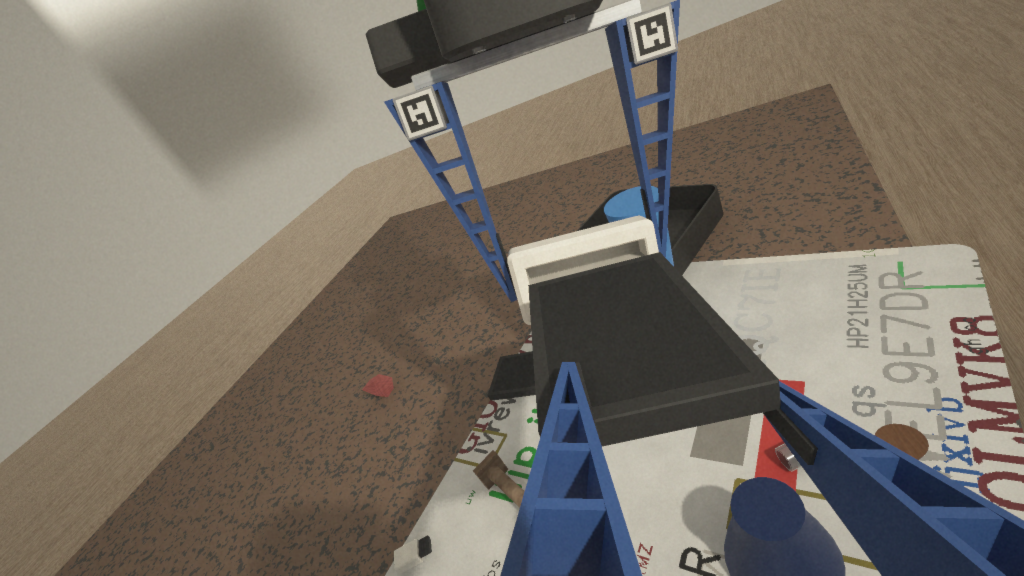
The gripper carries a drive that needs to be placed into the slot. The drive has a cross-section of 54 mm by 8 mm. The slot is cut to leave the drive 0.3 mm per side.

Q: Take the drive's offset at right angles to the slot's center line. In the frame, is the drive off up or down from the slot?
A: down
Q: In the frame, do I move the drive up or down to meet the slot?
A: up
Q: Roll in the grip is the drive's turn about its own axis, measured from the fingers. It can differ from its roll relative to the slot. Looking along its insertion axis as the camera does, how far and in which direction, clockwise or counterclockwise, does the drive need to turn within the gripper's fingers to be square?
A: It needs to turn 16° clockwise in the fingers.
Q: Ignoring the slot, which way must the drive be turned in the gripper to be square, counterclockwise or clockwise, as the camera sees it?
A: It must be turned clockwise in the gripper.
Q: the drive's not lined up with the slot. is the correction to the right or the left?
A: to the left
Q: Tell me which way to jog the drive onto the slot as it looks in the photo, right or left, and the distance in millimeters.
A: Left, 0.7 millimeters
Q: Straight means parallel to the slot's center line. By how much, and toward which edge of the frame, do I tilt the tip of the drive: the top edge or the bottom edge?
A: 7° toward the bottom edge
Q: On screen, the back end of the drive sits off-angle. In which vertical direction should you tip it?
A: Up
